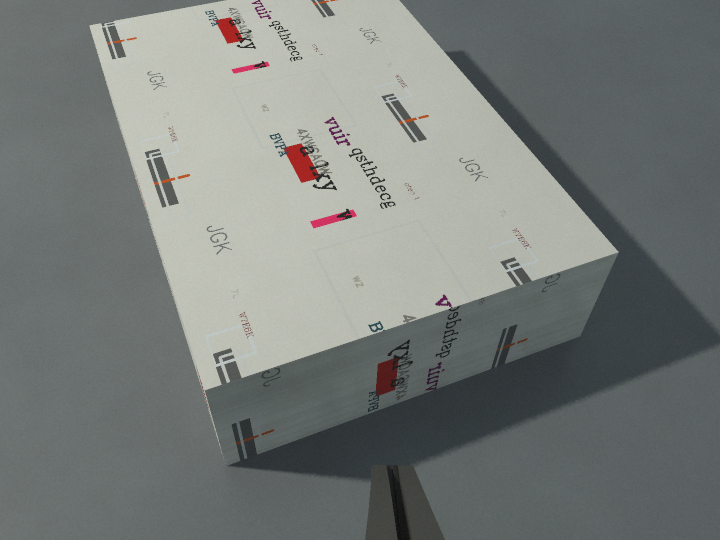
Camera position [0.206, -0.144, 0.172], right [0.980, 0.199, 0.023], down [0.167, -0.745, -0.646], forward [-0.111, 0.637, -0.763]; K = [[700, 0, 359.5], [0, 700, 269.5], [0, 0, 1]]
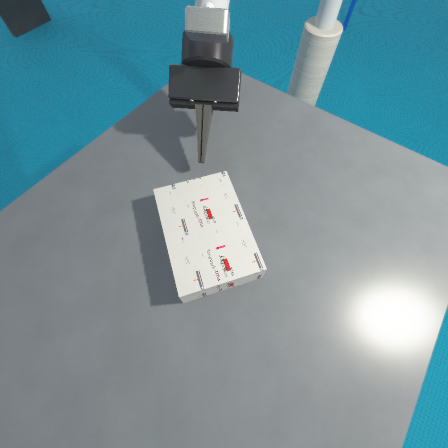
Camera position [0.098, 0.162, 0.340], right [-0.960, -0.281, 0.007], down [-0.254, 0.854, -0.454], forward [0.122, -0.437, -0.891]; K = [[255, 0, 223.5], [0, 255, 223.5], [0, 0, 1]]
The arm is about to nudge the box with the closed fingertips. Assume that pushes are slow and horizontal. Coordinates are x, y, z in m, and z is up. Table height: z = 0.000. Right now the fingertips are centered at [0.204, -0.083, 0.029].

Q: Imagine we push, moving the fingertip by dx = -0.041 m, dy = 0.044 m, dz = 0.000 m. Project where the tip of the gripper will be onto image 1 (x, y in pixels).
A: [261, 298]

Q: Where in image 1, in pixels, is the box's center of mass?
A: [315, 169]

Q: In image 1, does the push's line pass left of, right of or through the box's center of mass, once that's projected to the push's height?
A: Left of it

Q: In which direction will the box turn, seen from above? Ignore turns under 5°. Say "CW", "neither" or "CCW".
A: CW

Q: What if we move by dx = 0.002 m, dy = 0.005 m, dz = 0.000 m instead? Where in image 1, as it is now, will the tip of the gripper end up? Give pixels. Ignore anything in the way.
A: [404, 473]
